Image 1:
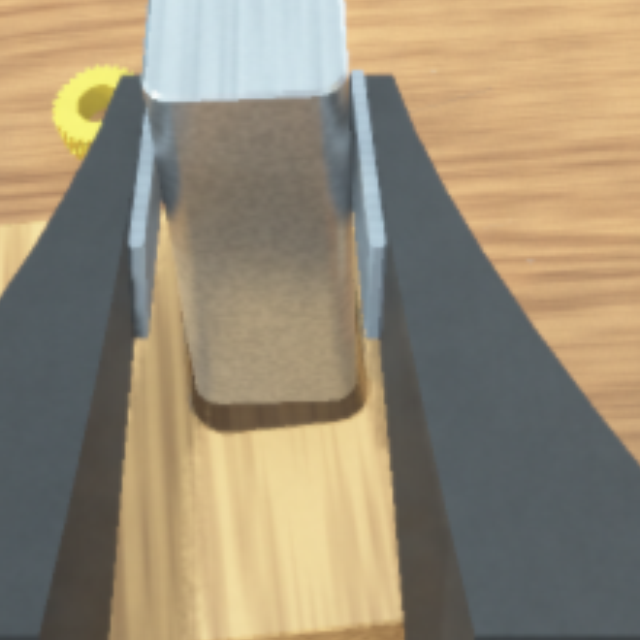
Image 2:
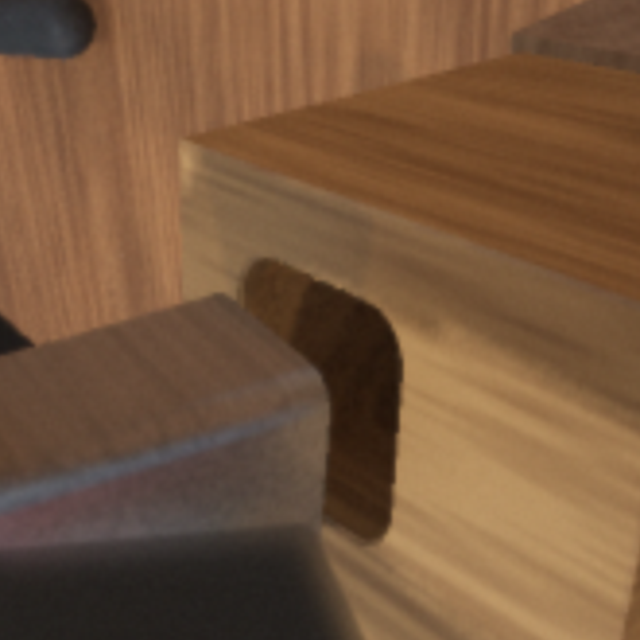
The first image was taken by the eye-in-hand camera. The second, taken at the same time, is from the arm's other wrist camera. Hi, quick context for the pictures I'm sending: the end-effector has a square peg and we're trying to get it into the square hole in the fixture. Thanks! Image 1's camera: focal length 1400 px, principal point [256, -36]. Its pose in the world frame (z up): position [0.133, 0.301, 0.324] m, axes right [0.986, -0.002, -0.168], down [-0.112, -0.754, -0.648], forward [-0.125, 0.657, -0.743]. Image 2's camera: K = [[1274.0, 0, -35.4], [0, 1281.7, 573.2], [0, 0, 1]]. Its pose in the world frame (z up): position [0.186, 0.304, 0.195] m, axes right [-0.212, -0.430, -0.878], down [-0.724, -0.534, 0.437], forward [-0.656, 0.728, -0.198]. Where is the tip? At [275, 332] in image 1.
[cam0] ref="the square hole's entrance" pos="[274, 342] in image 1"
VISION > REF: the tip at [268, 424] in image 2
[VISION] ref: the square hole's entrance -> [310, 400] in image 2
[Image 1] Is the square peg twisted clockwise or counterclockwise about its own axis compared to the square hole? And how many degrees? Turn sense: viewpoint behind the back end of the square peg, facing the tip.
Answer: 6 deg clockwise

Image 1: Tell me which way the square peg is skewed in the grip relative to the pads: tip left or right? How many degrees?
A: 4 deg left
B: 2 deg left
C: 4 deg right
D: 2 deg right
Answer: C

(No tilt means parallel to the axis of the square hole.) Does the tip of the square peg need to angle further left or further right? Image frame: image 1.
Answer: Further left

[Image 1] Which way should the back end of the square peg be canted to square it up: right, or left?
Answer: It should be canted right.

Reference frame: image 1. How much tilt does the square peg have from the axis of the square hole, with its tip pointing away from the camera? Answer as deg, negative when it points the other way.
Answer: -5

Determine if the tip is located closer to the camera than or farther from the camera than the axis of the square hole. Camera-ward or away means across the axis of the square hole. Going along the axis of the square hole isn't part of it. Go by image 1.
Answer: Closer

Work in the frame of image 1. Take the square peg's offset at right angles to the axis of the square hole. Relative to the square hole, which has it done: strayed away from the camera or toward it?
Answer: toward
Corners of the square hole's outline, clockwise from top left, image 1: [182, 273], [348, 257], [373, 416], [194, 434]
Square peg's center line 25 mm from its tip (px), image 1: [265, 231]
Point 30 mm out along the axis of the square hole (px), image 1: [273, 239]
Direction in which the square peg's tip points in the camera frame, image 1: [0.06, 0.73, 0.68]
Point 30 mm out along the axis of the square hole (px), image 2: [63, 482]
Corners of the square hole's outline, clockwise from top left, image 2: [239, 247], [403, 321], [385, 559], [239, 460]
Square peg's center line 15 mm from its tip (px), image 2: [137, 466]
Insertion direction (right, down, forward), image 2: [0.91, -0.31, 0.28]
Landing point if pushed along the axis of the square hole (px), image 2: [322, 406]
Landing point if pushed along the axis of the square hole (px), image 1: [276, 354]

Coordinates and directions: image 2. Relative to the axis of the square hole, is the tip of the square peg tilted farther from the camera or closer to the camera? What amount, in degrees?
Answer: 6 deg closer

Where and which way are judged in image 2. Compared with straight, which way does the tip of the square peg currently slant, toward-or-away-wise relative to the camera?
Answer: Toward the camera
